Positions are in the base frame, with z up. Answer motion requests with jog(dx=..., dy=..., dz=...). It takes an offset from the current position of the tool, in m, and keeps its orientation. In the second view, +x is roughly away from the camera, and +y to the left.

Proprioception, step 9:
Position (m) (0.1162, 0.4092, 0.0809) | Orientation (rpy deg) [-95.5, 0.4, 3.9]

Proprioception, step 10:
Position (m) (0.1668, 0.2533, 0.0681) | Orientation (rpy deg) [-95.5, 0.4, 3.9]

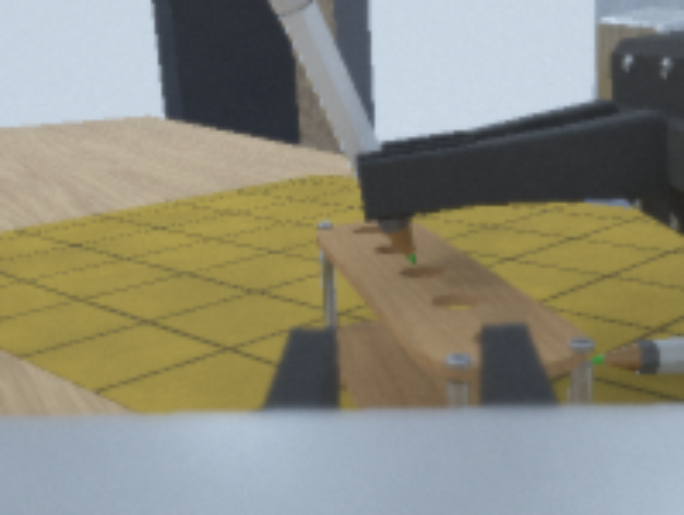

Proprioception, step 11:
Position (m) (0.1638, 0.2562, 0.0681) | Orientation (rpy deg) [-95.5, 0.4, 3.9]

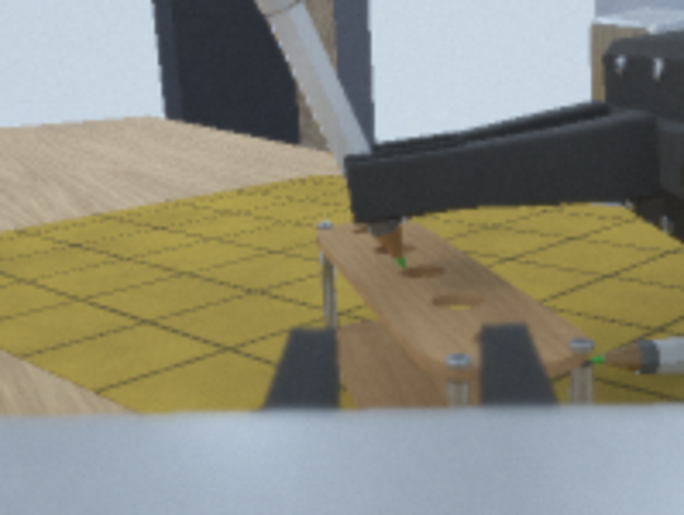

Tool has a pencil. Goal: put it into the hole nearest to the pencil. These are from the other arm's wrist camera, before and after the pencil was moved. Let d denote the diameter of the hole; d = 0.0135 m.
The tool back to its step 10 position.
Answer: jog(dx=0.0030, dy=-0.0029, dz=0.0000)
